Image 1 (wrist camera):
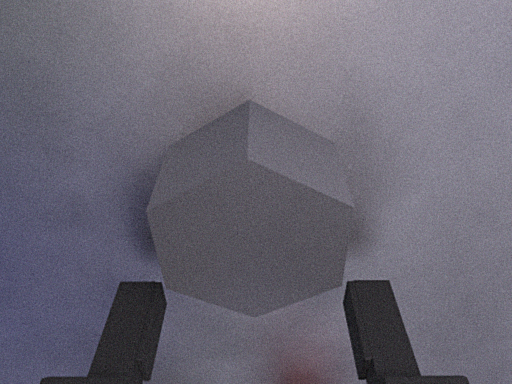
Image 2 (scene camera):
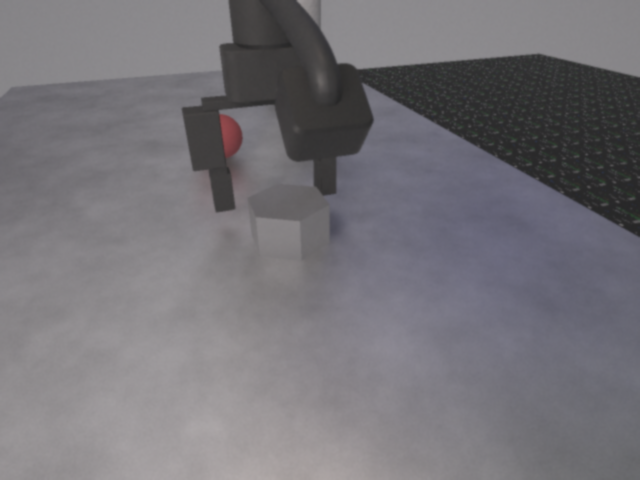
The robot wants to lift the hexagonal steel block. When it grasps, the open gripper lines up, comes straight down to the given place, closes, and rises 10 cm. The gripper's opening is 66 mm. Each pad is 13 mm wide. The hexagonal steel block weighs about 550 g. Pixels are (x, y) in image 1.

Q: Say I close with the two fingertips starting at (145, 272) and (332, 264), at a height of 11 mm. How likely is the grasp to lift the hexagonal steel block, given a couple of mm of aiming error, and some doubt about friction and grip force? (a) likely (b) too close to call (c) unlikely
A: c
